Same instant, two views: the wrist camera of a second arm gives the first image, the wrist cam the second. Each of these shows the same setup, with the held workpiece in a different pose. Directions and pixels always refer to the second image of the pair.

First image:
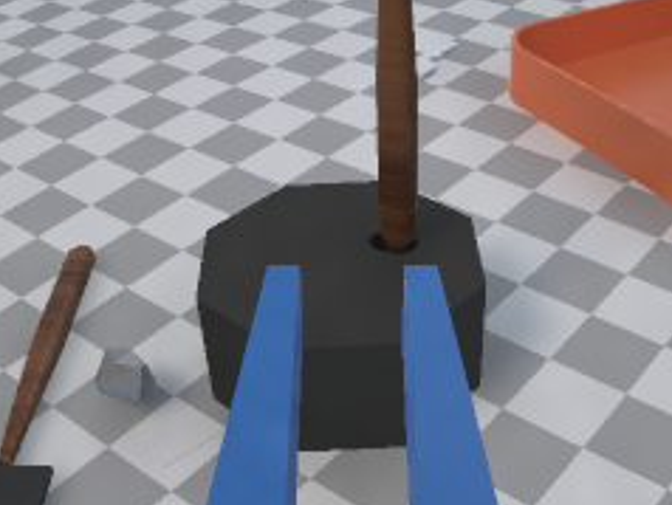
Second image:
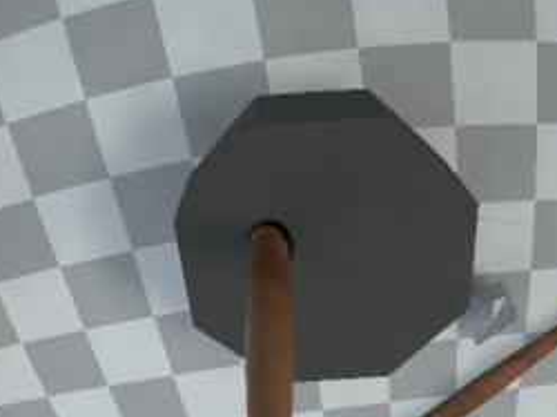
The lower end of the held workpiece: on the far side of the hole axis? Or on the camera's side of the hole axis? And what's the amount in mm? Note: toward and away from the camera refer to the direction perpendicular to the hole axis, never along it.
1.6 mm to the camera's side
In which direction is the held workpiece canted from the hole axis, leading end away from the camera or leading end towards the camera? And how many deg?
0°
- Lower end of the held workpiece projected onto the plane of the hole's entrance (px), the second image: (269, 238)

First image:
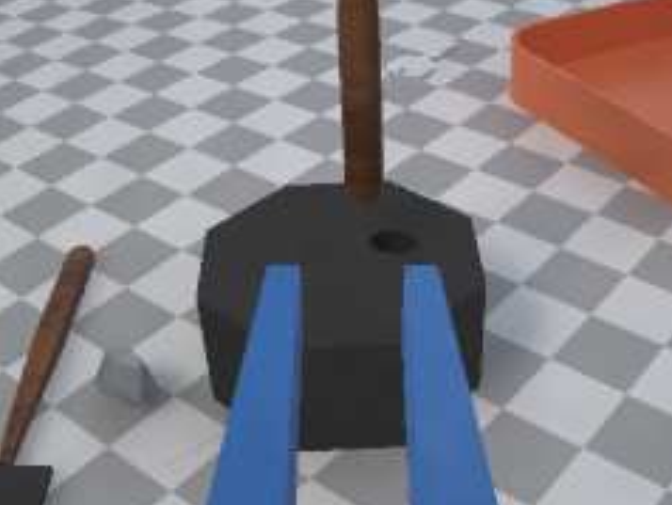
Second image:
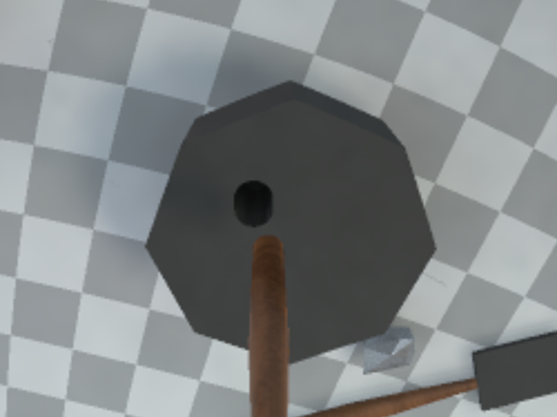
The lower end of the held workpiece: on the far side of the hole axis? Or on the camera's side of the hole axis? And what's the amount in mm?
6.4 mm to the far side
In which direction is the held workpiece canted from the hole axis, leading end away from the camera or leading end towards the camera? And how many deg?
0°
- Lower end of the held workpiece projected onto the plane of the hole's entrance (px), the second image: (268, 225)

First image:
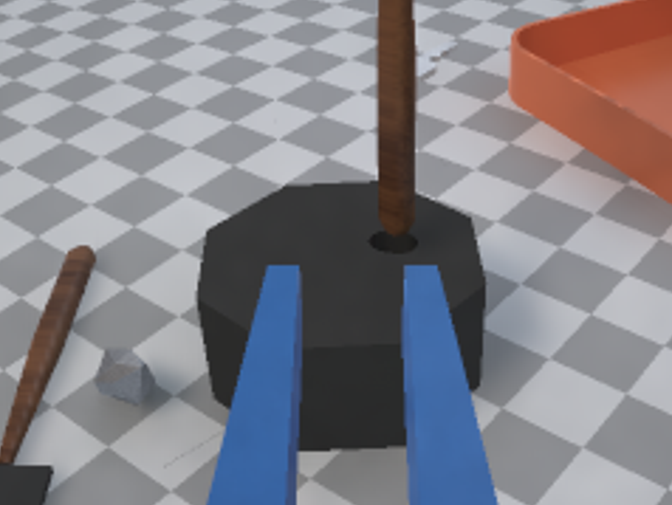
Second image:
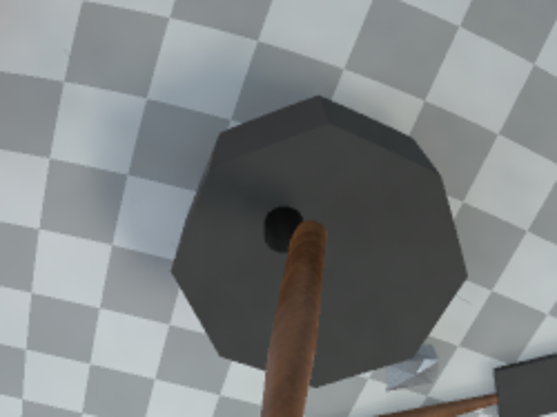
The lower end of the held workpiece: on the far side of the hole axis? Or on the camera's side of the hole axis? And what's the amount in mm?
2.4 mm to the camera's side
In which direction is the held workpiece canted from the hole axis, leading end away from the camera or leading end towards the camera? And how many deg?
1° towards
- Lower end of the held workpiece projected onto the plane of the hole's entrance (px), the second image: (307, 219)

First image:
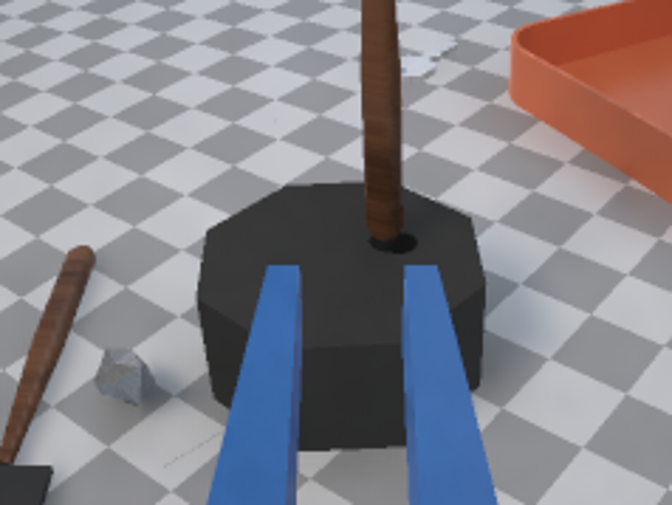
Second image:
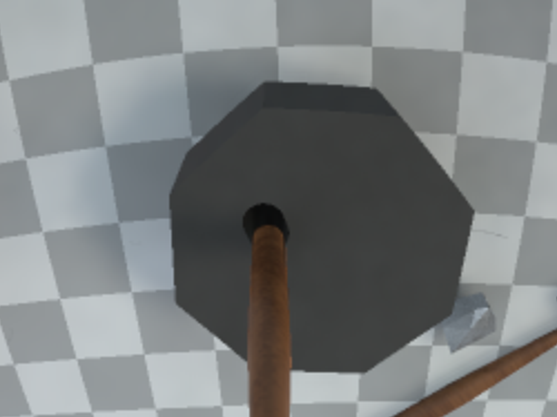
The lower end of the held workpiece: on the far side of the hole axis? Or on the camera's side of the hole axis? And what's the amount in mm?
2.4 mm to the far side
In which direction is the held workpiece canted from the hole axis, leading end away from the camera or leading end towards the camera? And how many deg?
0°
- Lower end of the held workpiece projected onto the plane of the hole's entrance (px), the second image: (269, 236)
